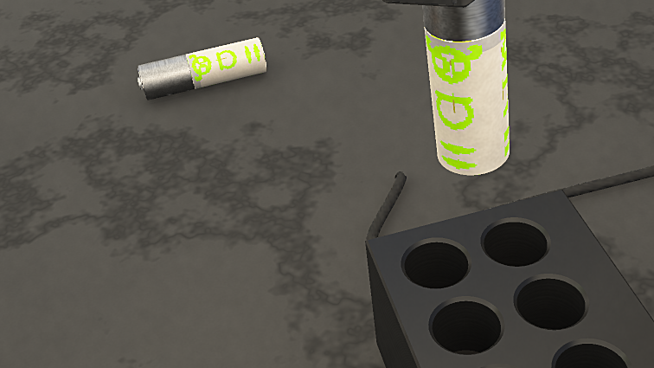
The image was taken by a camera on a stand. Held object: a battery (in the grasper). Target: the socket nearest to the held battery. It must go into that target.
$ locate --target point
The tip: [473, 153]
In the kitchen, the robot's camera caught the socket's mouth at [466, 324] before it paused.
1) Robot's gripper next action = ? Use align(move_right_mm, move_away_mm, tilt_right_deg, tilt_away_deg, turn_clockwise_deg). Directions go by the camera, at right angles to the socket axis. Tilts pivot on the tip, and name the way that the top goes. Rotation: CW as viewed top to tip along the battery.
align(-1.5, -3.6, 3, 0, 0)
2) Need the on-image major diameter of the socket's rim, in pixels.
69
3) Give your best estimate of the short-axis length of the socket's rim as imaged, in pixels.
53
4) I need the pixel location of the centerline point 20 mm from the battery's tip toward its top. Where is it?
[467, 69]
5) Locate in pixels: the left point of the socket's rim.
[432, 324]
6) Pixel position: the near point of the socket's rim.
[466, 352]
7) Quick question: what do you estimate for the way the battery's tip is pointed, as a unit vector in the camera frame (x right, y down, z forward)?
[0.13, 0.73, 0.67]
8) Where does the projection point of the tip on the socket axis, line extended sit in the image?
[465, 165]
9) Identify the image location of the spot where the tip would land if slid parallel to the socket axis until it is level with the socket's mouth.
[472, 312]
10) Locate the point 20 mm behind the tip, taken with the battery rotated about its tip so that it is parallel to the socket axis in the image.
[473, 69]
